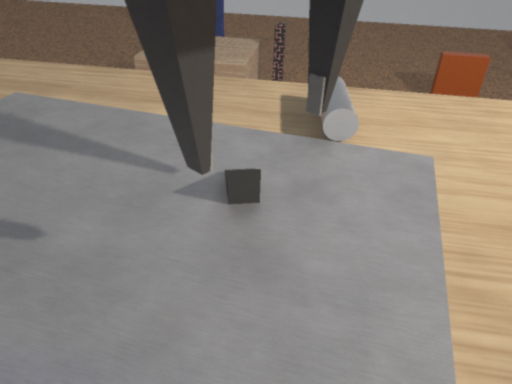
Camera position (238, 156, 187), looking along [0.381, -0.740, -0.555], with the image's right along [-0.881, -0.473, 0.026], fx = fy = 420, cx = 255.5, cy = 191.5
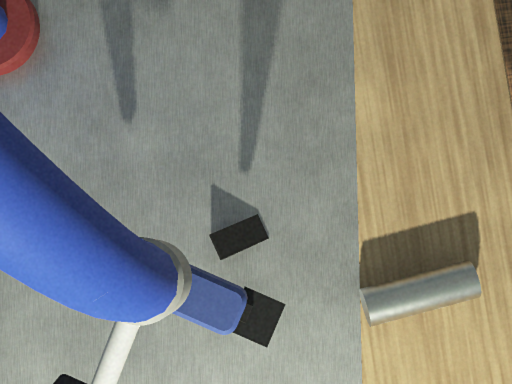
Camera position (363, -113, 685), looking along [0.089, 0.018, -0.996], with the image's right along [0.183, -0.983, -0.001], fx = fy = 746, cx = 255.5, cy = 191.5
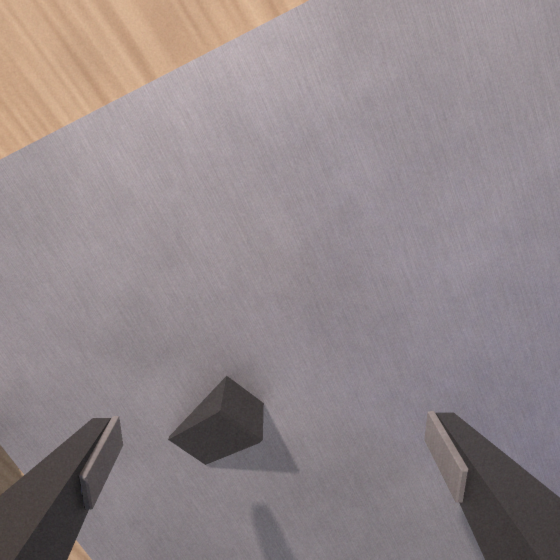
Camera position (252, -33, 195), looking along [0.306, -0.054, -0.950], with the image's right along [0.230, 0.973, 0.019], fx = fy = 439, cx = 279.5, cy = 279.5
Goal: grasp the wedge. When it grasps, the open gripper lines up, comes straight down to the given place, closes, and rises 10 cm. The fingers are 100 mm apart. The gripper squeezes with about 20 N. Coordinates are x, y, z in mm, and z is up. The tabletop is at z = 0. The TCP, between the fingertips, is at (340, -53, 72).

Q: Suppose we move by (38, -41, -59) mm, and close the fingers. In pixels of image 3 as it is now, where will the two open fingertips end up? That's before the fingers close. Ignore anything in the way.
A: (107, 434) and (312, 430)

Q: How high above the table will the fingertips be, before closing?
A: 13 mm

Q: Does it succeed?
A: No
